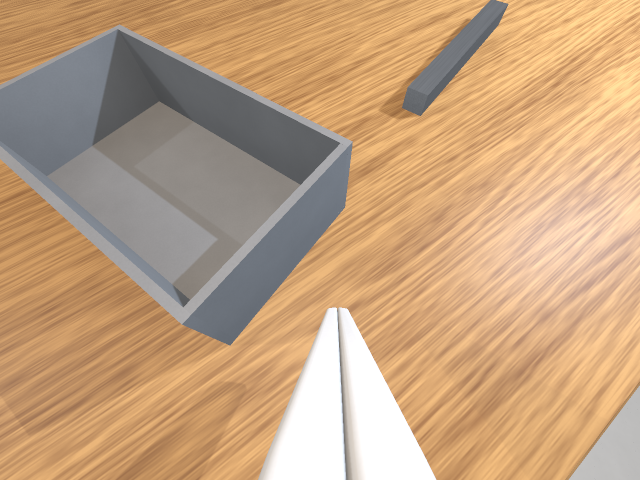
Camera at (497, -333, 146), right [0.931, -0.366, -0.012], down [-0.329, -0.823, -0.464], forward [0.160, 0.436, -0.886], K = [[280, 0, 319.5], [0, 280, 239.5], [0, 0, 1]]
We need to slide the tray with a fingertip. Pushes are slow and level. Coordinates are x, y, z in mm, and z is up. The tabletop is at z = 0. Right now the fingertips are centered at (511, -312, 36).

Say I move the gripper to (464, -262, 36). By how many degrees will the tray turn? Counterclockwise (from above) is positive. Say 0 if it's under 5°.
-8

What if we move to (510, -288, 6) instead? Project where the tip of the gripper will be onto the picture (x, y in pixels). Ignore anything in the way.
(315, 285)

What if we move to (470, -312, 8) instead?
(252, 361)
